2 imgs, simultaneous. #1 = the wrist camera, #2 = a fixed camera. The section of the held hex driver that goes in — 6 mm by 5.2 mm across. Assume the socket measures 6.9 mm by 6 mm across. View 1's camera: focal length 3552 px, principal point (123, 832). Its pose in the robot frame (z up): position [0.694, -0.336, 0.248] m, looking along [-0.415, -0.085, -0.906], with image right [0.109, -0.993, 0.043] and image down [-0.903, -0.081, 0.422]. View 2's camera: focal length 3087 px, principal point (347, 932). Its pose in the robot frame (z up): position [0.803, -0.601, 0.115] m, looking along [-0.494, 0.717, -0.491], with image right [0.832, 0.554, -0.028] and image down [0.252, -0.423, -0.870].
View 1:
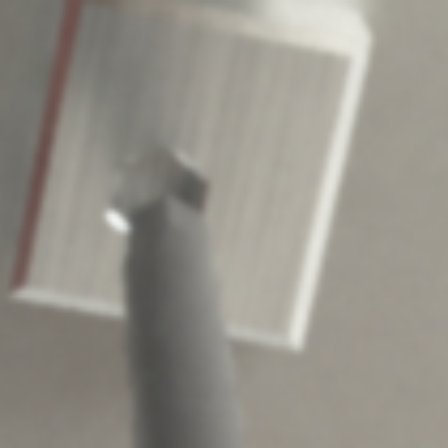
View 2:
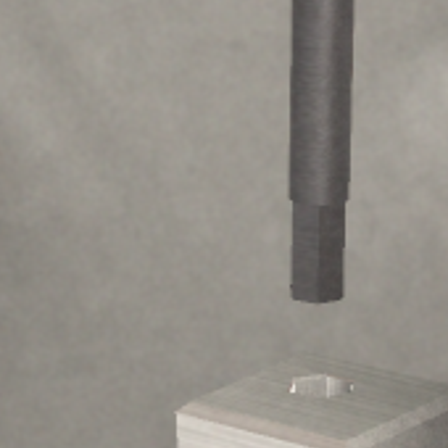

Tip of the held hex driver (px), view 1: (165, 237)
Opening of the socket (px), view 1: (158, 197)
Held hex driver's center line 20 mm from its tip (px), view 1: (173, 310)
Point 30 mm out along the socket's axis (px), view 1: (183, 325)
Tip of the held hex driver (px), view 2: (316, 296)
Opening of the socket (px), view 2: (321, 385)
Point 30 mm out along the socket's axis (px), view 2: (311, 87)
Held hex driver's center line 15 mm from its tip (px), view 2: (319, 146)
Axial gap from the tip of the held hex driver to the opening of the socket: 9 mm
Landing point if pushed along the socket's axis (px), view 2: (319, 385)
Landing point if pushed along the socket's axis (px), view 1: (157, 200)
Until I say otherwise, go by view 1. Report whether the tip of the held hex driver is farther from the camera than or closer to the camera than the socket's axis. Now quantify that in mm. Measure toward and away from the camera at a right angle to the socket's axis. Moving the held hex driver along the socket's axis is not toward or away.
0 mm
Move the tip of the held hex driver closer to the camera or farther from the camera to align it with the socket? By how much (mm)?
0 mm
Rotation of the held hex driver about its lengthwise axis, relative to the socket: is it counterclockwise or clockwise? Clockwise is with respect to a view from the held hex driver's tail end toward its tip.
Counterclockwise
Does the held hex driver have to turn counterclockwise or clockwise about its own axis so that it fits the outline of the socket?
Clockwise
